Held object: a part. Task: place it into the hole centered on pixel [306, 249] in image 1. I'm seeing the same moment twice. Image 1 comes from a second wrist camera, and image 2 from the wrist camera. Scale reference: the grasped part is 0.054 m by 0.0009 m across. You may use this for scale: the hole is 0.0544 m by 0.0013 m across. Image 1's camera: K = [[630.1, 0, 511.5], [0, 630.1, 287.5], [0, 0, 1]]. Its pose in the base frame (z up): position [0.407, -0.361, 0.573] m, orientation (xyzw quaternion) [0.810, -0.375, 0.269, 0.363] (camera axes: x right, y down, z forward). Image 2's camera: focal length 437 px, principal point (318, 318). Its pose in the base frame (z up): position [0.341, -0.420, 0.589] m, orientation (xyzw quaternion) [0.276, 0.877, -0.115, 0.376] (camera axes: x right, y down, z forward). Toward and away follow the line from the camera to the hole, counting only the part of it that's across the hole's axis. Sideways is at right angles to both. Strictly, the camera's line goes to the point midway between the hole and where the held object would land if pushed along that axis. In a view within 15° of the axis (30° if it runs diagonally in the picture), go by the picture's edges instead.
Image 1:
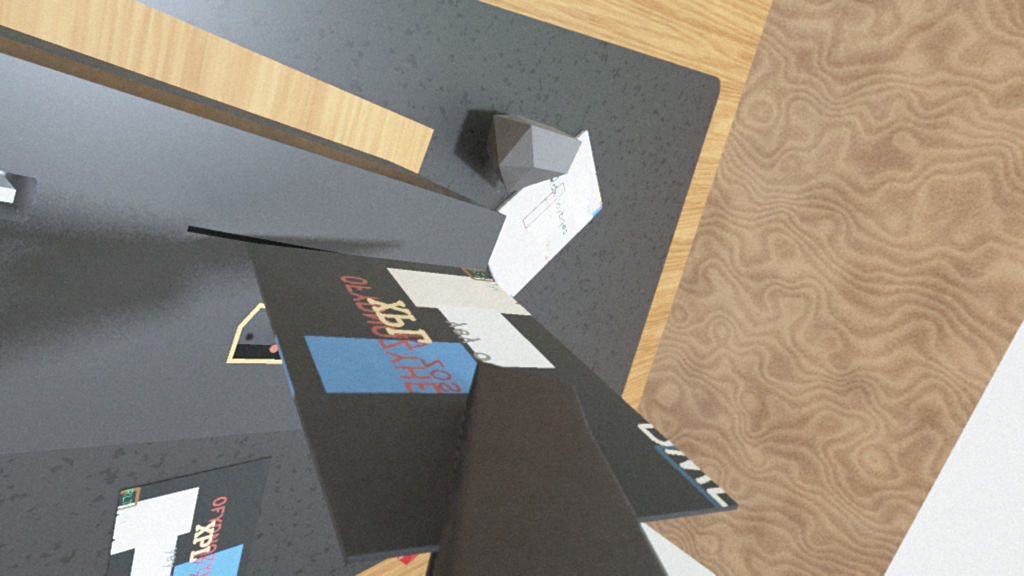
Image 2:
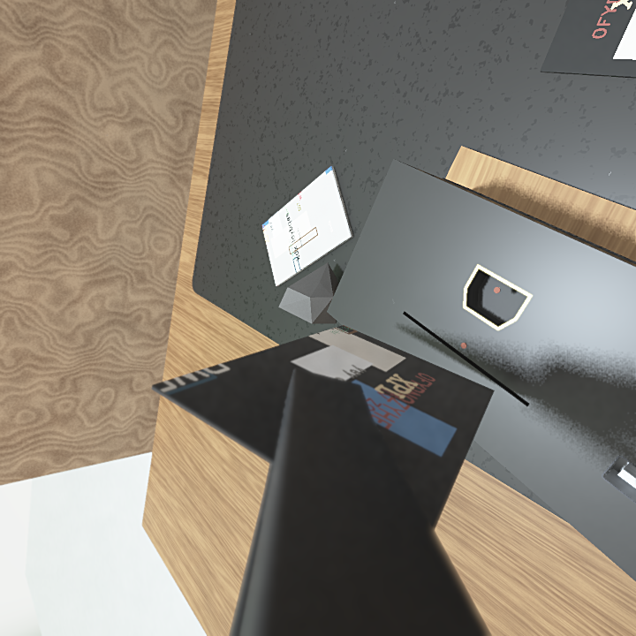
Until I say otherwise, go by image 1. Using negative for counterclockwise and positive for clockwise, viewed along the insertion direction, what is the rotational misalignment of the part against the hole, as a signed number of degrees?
-9°
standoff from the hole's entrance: 16 mm
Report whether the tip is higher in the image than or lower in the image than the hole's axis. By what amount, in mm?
higher, 7 mm
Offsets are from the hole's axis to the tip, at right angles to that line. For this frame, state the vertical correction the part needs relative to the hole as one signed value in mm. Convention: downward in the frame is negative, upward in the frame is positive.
-7 mm
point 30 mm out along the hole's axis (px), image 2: (408, 360)
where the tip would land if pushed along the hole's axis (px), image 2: (438, 353)
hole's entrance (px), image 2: (459, 353)
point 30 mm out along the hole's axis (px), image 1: (382, 301)
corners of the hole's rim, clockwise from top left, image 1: (193, 226), (393, 262), (391, 267), (191, 232)
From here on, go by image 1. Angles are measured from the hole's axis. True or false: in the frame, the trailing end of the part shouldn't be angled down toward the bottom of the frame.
True
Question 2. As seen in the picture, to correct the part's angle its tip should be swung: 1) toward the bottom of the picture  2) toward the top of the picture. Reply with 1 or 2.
1
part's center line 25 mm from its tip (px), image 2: (388, 373)
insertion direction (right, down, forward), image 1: [-0.71, -0.39, 0.59]
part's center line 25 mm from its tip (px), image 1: (410, 305)
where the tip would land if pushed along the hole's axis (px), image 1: (337, 235)
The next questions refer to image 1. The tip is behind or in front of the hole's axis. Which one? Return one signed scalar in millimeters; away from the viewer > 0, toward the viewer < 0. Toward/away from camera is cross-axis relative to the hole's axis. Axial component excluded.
5
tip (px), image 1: (375, 259)
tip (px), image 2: (413, 356)
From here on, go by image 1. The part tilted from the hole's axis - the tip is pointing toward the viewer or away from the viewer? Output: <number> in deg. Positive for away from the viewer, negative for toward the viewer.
17
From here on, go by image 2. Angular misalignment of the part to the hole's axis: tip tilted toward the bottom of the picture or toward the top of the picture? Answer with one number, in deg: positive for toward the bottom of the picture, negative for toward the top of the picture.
-9
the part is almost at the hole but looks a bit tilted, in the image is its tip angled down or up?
its tip is angled up.
